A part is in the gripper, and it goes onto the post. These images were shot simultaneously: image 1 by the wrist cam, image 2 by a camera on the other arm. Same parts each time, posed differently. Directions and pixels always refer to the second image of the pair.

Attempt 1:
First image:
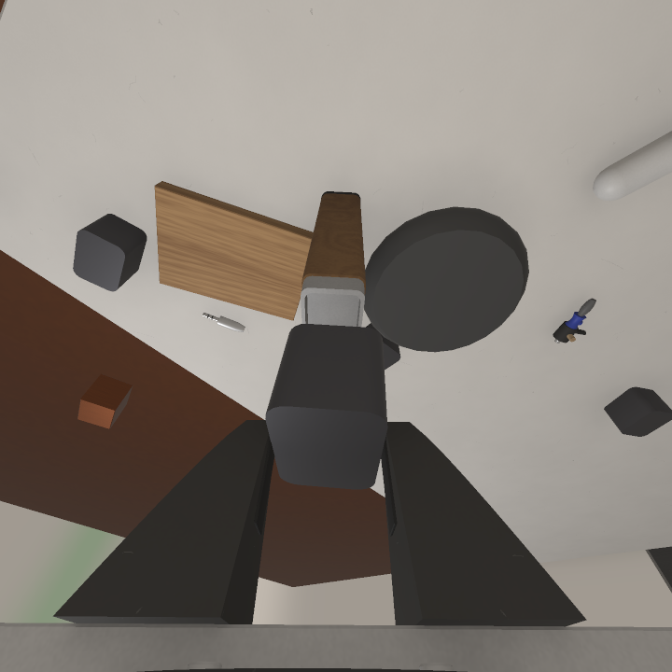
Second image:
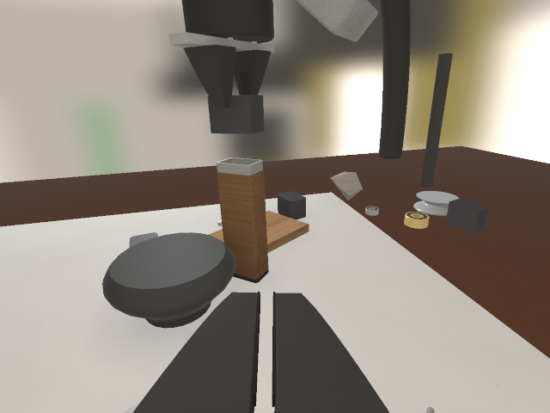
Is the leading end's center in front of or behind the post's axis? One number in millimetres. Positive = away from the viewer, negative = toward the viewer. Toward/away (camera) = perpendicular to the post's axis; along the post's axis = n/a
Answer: -3
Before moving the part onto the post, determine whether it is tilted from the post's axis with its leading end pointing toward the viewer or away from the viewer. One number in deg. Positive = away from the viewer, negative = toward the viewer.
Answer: -2

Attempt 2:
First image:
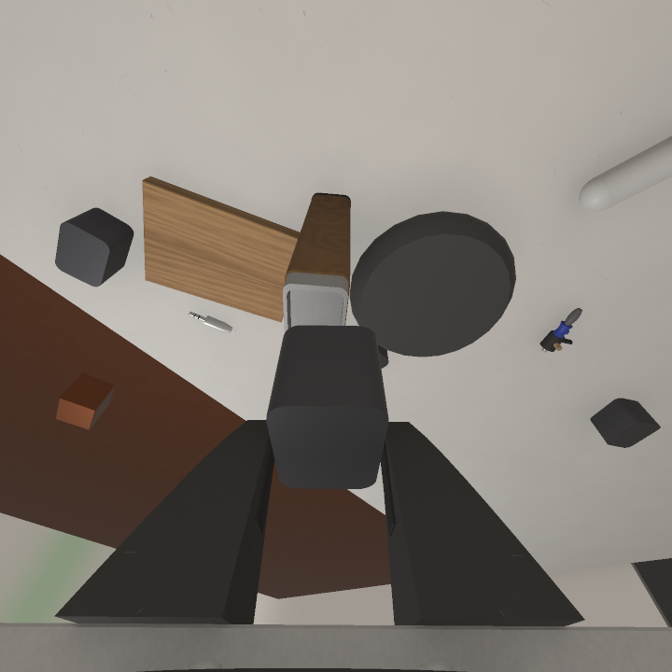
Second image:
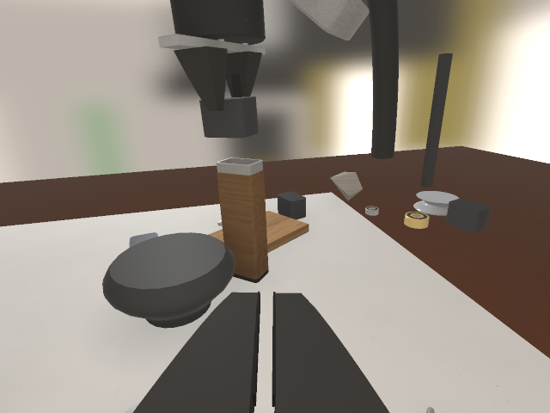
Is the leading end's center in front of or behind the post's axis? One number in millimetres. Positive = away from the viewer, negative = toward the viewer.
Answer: -6
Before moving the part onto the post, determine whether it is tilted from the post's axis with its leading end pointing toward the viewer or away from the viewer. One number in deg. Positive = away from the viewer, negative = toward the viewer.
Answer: 1
